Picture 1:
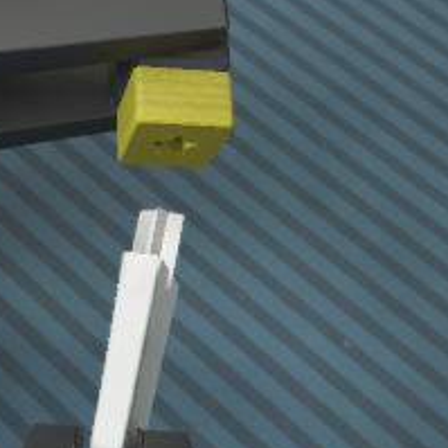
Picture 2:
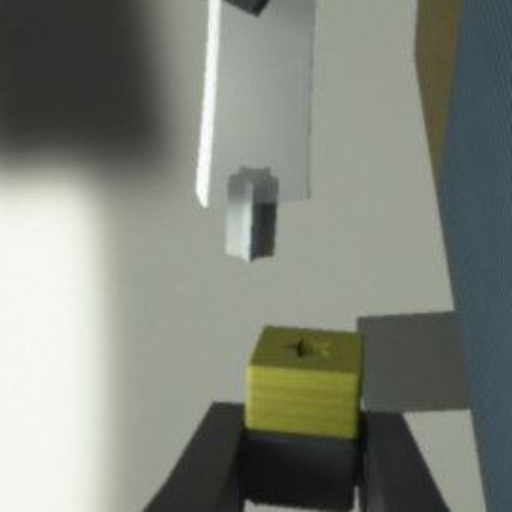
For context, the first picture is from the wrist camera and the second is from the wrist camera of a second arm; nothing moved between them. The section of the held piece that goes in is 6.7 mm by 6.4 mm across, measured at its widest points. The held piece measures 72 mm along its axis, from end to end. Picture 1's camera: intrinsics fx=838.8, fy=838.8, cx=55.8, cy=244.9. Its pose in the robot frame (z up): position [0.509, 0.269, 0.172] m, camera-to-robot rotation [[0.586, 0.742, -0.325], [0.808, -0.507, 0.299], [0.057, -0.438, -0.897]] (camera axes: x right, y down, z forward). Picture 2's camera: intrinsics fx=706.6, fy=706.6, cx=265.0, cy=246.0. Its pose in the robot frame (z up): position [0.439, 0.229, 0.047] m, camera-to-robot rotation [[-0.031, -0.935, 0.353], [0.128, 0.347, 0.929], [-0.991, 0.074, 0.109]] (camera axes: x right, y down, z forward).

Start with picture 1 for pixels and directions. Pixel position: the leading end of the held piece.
(163, 215)

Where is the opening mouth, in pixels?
(173, 146)

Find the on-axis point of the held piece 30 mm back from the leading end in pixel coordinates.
(124, 411)

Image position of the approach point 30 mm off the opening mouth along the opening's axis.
(181, 320)

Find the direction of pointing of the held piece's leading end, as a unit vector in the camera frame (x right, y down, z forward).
[0.22, -0.93, 0.28]

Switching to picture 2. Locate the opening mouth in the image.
(308, 347)

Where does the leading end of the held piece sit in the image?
(250, 252)

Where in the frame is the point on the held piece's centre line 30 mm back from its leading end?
(261, 35)

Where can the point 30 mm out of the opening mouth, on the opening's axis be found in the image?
(316, 150)

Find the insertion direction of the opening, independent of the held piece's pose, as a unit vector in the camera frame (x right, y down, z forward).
[-0.02, 0.96, 0.27]

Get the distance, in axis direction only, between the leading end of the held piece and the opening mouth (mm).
15.9 mm

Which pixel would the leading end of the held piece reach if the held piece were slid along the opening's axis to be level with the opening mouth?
(248, 355)

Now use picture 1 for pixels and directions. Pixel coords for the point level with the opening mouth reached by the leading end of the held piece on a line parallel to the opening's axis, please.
(159, 121)

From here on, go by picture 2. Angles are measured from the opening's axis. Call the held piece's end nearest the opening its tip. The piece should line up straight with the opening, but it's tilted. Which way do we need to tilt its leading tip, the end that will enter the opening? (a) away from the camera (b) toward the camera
b

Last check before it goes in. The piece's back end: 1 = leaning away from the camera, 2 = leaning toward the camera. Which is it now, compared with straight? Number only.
2

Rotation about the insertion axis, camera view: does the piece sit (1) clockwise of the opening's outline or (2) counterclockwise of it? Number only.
2

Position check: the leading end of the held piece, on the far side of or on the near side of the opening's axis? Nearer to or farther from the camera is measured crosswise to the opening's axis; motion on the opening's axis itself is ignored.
near side

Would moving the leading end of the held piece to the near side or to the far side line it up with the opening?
far side

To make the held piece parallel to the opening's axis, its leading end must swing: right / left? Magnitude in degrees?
right, 2 degrees
